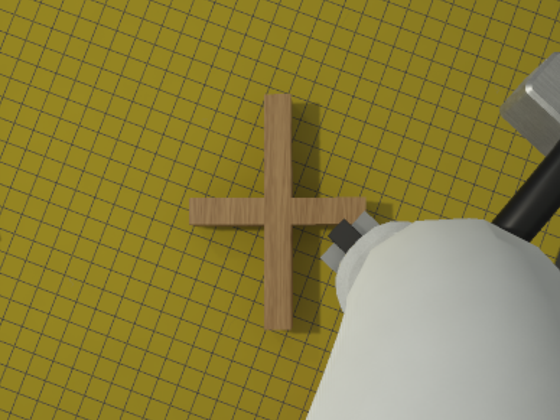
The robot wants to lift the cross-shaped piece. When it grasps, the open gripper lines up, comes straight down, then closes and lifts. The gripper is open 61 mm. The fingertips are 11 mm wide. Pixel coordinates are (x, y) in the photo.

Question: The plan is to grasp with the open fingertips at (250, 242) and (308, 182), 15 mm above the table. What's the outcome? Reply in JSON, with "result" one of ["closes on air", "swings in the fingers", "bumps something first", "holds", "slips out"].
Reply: {"result": "holds"}
